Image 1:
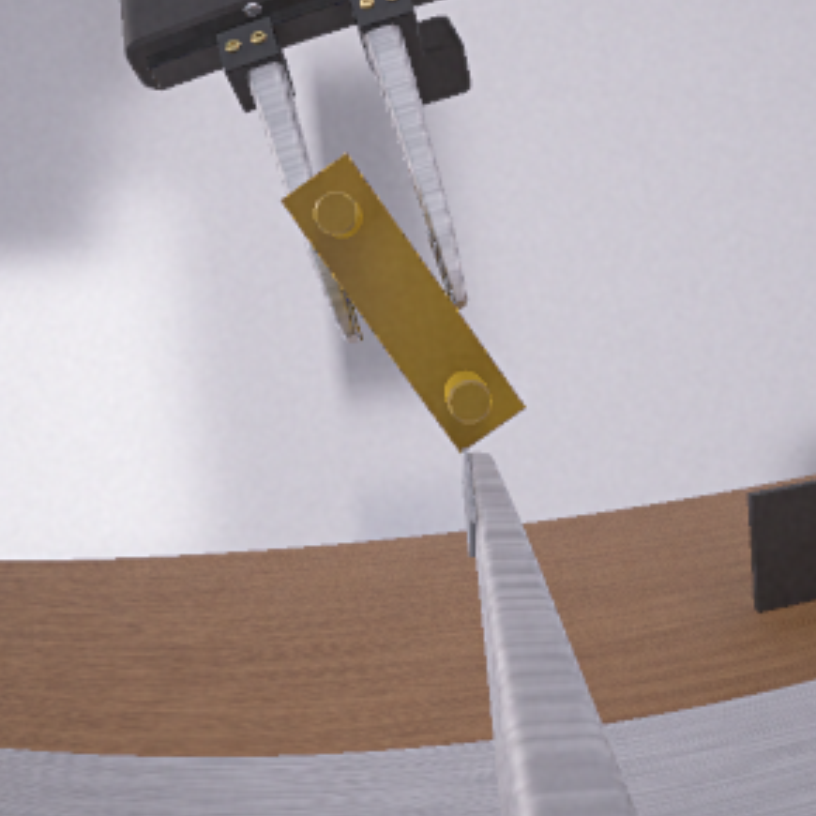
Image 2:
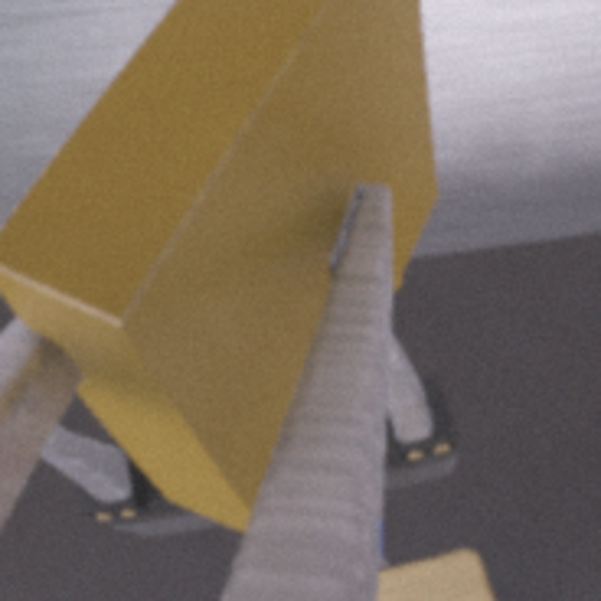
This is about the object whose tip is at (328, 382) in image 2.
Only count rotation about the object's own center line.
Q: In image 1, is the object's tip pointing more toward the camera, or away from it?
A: toward

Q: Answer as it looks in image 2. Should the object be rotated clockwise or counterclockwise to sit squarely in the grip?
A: counterclockwise

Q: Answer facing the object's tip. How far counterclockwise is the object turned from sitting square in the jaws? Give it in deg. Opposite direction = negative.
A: 17.5
